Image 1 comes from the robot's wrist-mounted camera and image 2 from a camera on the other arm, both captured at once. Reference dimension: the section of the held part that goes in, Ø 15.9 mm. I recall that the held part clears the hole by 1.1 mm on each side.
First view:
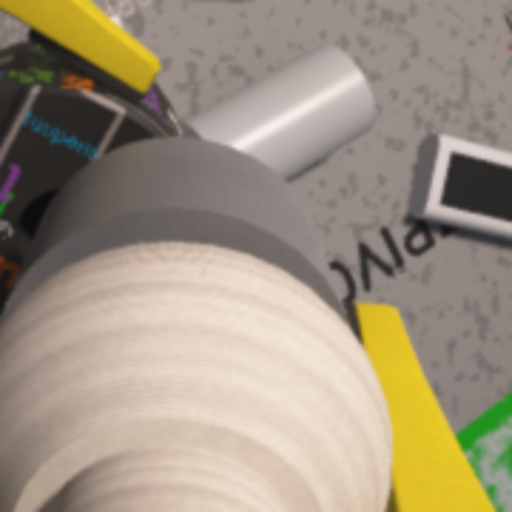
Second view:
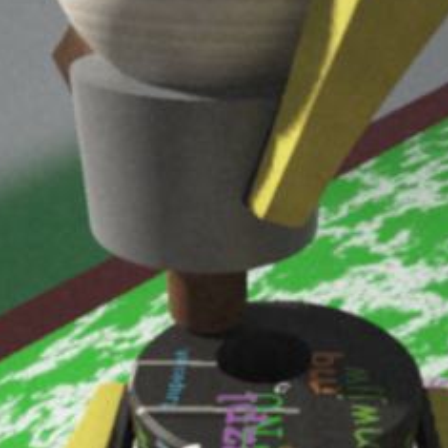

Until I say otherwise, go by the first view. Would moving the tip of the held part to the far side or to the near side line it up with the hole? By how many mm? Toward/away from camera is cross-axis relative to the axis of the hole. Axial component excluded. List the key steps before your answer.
The first view: tip at (178, 221), hole at (69, 239)
The second view: tip at (208, 311), hole at (263, 355)
Let g be the gap along the axis, d the offset away from the first view's camera, and s the offset to the right in the first view
s ≈ 18.0 mm
In the first view it looks -4.3 mm out along the axis: 0.4 g + 0.91 d - 0.14 s = -4.3
In the second view it looks 9.0 mm out along the axis: 0.84 g + 0.28 d + 0.47 s = 9.0
Solving: g = 1.5 mm, d = -2.6 mm
So: Far side, 2.6 mm
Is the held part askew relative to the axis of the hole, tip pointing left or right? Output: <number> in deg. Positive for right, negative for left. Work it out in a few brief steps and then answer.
Tip at (178, 221)
50 mm back along its center line: (173, 393)
If it were straight, that would be at (215, 394)
The difference has a component of 42.3 px left
At about 9.06 px/mm, that's 42.3 / 9.06 = 4.7 mm
Its tail end leans asin(4.7 / 50) = 5° that way, so its tip points right
So: 5
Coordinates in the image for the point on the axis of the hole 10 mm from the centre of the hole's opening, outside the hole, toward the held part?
(67, 265)
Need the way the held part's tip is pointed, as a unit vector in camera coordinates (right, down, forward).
[0.02, -0.38, 0.92]
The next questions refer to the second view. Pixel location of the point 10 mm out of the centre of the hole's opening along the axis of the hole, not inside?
(263, 308)
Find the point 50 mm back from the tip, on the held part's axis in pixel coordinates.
(204, 44)
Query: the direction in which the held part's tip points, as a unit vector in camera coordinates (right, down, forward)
[-0.05, 0.82, 0.56]
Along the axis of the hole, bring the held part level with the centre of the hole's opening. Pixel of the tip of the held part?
(208, 318)
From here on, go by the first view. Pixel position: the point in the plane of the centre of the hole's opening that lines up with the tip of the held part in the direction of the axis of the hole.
(177, 218)
